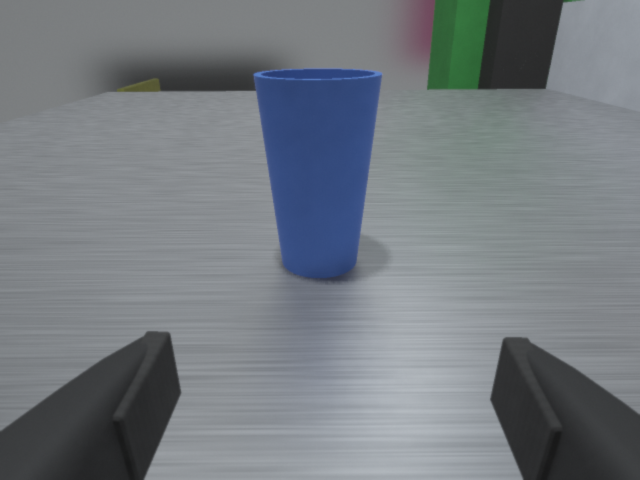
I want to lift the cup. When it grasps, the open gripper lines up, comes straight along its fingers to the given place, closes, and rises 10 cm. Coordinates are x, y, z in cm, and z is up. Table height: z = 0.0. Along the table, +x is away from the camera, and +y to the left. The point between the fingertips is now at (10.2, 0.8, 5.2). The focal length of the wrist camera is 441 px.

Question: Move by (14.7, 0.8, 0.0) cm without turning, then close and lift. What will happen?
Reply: It's held firmly, and lifts cleanly.

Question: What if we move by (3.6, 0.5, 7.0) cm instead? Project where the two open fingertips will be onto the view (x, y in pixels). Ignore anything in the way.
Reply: (158, 47) and (468, 45)

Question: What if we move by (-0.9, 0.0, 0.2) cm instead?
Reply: (162, 384) and (512, 391)

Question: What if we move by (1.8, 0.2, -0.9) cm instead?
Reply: (192, 344) and (460, 348)

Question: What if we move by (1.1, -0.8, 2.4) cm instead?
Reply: (208, 254) and (529, 258)

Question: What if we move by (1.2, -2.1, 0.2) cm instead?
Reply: (266, 325) and (560, 330)
